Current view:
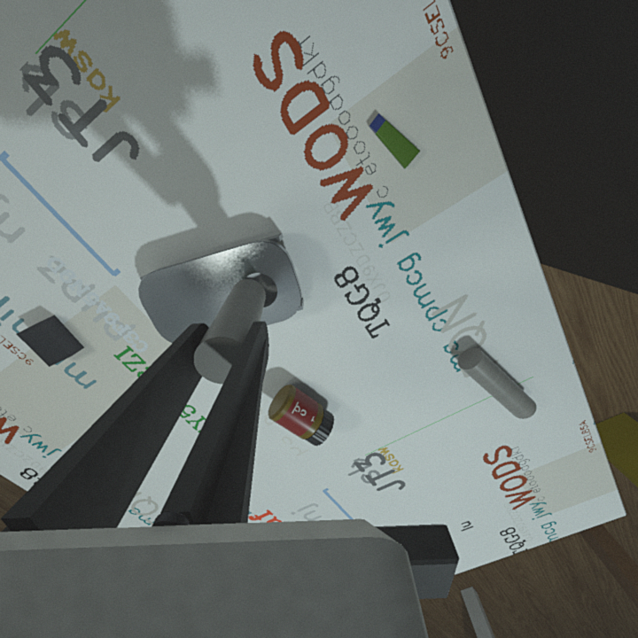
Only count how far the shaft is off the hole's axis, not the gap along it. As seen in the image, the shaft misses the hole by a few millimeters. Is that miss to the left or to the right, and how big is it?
To the left, 5 mm

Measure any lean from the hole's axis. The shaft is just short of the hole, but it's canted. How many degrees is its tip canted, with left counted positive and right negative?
+5°

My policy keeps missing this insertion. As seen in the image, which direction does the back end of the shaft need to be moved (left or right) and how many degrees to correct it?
Left, 5 degrees
